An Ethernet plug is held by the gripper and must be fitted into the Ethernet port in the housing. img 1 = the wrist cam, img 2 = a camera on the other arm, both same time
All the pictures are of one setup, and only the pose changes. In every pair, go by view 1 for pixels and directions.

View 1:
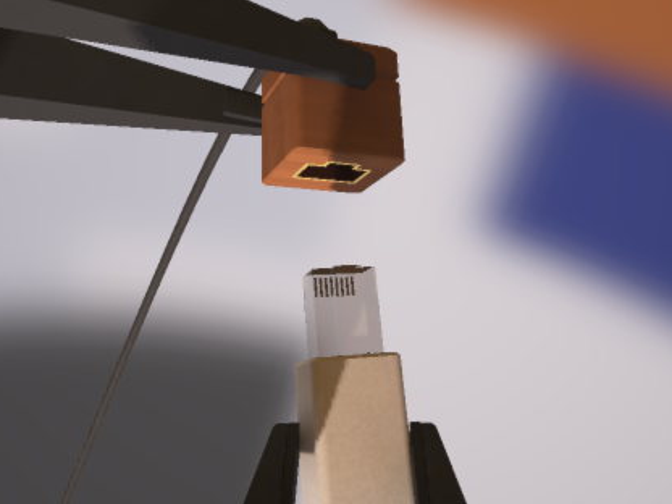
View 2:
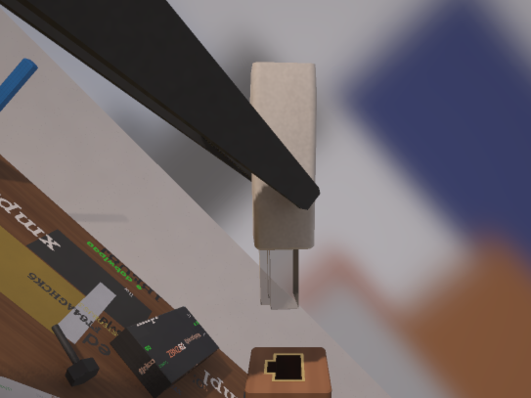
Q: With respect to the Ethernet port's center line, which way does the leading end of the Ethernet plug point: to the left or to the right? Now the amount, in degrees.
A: Left, 3°
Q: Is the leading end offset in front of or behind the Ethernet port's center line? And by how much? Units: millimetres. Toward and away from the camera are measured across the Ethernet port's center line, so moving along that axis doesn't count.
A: In front, 1.4 mm
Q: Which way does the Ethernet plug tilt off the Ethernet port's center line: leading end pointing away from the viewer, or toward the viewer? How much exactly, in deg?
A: Toward, 1°
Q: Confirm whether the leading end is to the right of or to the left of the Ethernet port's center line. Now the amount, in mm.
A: Right, 0.6 mm
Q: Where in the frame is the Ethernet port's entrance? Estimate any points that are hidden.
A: (331, 173)
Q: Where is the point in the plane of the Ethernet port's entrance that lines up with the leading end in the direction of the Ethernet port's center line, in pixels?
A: (334, 171)
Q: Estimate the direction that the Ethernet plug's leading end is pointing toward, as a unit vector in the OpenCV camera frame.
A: [-0.09, -0.94, 0.32]
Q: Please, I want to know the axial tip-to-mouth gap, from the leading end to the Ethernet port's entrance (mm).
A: 18.9 mm

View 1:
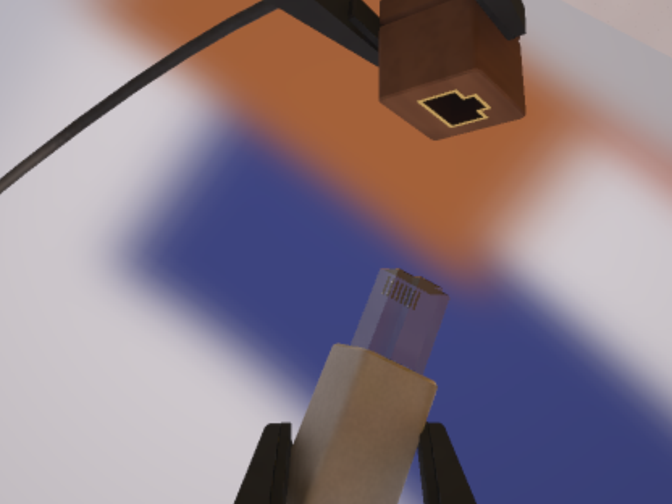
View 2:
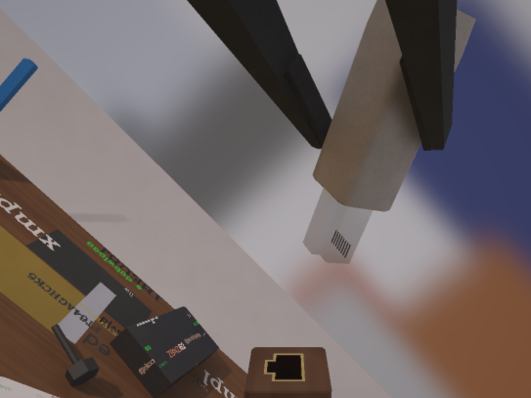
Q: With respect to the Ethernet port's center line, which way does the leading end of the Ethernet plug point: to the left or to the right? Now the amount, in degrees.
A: Right, 21°
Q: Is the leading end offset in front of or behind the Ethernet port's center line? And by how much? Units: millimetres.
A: Behind, 4.9 mm
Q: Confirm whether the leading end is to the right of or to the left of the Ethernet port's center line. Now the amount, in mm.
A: Left, 7.7 mm
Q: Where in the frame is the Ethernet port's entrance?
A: (453, 109)
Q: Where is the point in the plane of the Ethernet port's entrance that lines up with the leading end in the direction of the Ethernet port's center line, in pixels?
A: (413, 122)
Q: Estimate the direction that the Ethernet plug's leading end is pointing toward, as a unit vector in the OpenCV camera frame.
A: [0.37, -0.87, 0.33]
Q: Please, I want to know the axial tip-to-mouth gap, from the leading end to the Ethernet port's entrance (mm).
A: 31.9 mm
